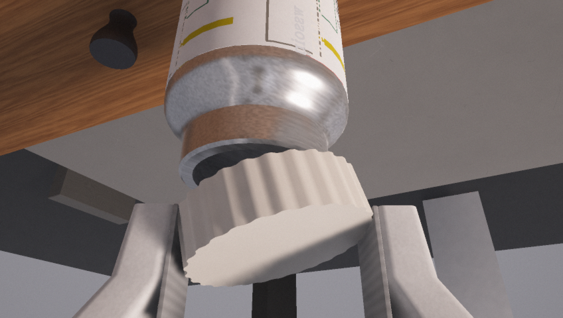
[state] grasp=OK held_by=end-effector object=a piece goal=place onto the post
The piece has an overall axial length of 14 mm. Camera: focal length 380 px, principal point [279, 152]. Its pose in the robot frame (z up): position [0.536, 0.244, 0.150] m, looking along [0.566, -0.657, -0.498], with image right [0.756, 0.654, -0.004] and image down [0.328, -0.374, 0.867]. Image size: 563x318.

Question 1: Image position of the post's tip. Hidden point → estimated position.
[254, 180]
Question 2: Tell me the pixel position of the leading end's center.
[268, 202]
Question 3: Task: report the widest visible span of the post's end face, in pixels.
145 px
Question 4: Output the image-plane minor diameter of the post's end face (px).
63 px
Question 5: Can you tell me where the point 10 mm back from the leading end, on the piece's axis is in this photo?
[278, 237]
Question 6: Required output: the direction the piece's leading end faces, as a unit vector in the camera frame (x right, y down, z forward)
[-0.26, -0.81, 0.53]
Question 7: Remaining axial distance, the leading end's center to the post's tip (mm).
8.1 mm
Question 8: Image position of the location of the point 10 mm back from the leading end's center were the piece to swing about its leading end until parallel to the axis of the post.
[268, 239]
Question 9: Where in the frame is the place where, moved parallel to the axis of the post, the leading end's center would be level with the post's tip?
[269, 175]
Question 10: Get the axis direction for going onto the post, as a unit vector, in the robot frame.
[0.00, 0.00, -1.00]
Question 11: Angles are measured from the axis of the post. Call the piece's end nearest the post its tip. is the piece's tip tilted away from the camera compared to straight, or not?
yes
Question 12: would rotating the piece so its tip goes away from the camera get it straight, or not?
no
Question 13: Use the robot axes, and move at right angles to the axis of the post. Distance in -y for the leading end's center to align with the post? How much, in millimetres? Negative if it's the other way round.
5.3
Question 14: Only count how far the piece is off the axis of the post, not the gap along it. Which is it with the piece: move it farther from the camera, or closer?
Move it farther from the camera, 3.6 mm.
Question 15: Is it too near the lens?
Yes
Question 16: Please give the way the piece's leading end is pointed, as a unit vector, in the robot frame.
[-0.16, -0.22, -0.96]
